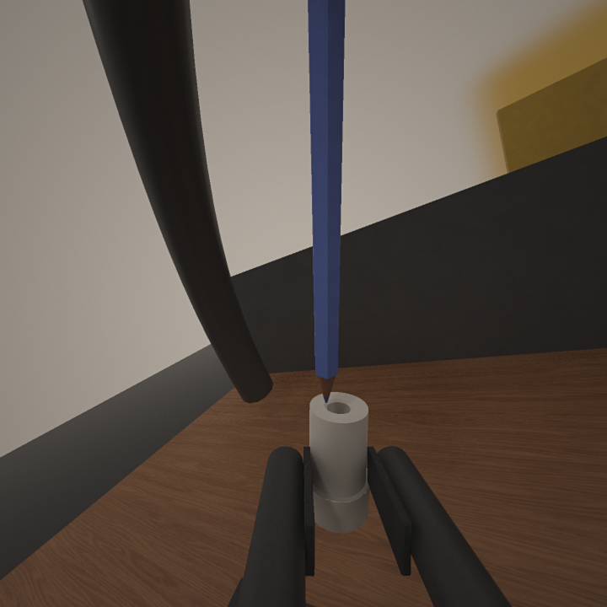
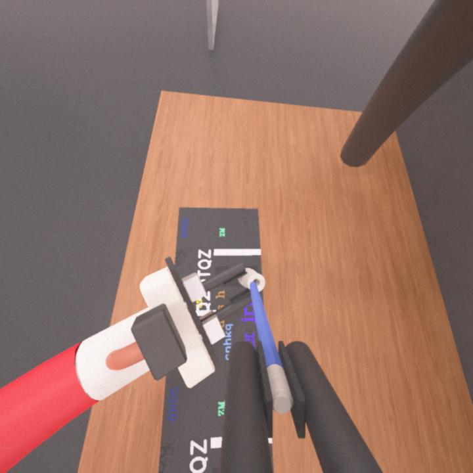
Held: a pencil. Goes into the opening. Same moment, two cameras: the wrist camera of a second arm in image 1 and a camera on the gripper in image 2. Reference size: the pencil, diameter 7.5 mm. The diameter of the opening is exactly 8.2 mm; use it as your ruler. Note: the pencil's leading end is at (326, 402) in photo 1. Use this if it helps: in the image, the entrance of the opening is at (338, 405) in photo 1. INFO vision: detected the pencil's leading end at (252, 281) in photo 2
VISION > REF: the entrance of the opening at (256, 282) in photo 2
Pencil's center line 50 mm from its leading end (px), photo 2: (256, 299)
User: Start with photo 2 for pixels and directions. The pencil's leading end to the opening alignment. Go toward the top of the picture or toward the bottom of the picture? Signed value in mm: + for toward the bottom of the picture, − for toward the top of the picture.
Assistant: 2
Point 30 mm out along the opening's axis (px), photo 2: (267, 289)
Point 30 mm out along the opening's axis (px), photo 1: (340, 319)
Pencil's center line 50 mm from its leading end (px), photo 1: (326, 244)
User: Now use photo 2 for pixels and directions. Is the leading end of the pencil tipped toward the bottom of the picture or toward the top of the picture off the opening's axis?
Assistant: Up
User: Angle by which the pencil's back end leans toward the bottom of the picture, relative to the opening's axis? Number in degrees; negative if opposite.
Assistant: 4
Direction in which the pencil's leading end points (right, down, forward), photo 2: [0.01, -0.04, 1.00]
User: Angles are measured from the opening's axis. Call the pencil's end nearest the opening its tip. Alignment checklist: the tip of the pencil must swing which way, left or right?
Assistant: left
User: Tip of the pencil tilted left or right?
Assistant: Right
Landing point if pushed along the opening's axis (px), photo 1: (326, 413)
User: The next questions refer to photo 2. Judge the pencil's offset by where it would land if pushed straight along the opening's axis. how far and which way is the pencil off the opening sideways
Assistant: 6 mm left
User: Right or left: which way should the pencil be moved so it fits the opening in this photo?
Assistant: right
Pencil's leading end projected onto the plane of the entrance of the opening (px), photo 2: (250, 280)
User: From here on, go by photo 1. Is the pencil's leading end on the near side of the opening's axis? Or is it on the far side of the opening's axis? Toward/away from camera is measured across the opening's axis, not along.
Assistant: Near side
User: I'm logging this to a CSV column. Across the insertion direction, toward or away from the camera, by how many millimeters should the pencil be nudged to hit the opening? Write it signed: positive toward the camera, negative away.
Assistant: -5
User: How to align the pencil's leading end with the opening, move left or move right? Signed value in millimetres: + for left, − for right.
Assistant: -4
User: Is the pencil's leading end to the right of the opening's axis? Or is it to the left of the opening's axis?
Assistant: Left
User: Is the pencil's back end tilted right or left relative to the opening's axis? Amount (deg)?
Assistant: 0°
